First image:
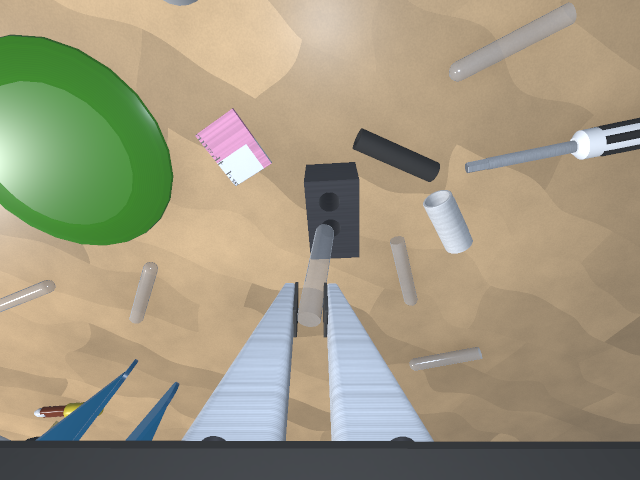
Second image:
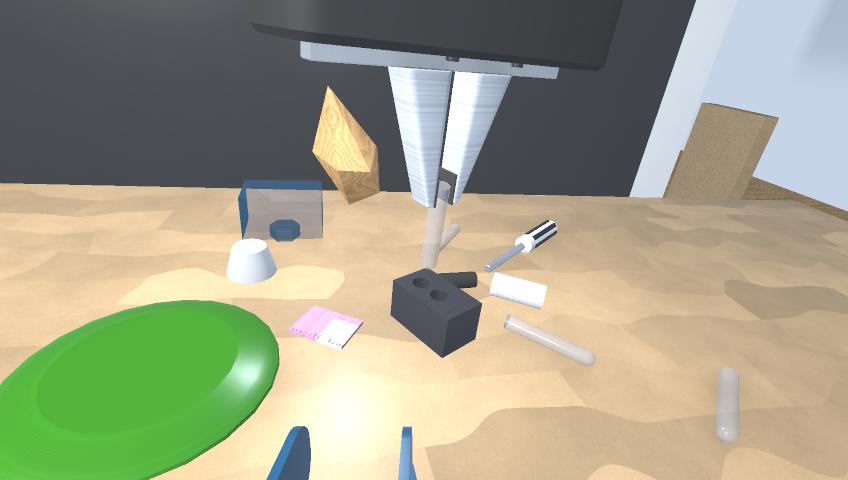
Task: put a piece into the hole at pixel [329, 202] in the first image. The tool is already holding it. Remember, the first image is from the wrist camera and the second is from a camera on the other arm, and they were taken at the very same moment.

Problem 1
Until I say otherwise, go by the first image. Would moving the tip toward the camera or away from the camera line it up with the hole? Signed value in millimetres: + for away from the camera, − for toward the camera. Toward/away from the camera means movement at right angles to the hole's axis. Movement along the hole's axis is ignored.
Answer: -6.3
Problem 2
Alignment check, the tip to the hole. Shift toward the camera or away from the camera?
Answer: toward
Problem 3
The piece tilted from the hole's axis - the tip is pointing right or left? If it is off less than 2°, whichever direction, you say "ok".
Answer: right
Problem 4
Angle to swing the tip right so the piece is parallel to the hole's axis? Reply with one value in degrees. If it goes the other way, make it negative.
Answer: -7.2
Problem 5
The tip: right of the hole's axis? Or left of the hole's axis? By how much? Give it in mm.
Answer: left, 1.9 mm
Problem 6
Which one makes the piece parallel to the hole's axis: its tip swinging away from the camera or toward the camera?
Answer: away
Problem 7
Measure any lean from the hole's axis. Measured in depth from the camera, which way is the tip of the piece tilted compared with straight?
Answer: Toward the camera
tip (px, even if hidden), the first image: (325, 227)
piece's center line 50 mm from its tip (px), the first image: (308, 318)
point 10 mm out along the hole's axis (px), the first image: (329, 211)
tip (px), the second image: (428, 267)
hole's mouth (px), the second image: (421, 282)
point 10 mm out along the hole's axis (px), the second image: (423, 267)
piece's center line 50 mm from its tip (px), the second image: (441, 186)
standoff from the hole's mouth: 14.0 mm
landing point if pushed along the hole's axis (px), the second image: (425, 289)
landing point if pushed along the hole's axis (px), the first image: (325, 213)
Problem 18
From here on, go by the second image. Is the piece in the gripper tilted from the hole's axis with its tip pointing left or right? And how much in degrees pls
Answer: left, 1.4°
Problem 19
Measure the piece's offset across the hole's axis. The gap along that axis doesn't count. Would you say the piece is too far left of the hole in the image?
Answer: No
